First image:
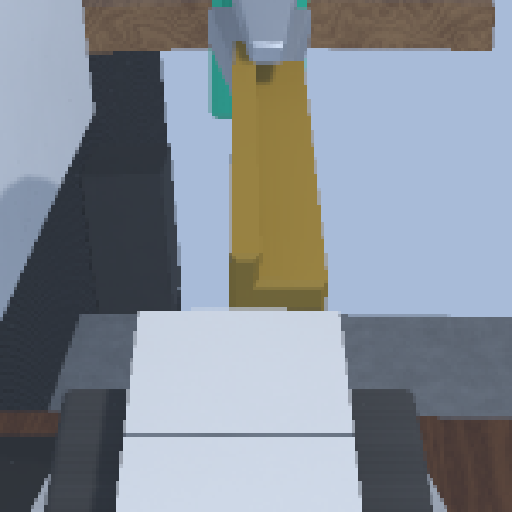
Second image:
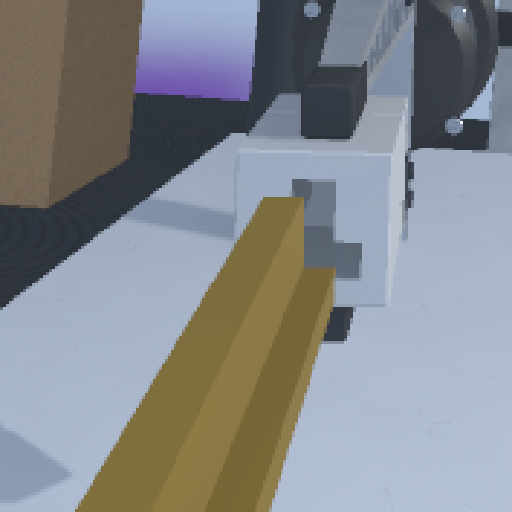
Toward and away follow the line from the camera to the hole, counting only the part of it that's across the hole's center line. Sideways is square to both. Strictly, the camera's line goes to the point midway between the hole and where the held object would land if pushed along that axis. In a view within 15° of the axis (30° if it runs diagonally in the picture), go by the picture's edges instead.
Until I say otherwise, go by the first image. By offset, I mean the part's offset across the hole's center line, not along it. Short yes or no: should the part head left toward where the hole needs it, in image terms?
Yes
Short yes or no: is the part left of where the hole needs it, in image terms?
No
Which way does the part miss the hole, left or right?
right
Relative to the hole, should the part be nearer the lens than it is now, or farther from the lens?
Nearer
